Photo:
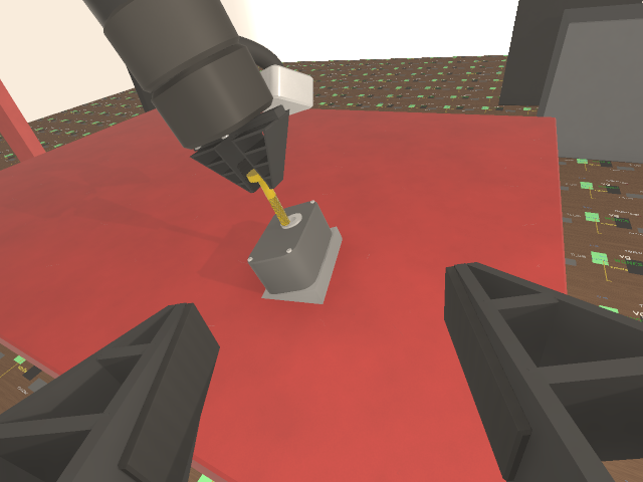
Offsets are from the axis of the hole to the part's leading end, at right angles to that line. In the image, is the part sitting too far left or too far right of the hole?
Left
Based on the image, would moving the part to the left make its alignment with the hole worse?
Yes
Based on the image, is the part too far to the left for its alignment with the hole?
Yes
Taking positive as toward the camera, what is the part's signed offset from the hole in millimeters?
+4 mm
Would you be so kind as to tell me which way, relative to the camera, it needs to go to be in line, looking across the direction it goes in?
Away from the camera
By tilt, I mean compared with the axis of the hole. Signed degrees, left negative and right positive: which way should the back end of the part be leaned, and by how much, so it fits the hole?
-1.7°
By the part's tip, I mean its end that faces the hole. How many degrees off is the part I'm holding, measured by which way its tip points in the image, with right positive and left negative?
-1.7°
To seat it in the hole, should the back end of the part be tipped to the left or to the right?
left
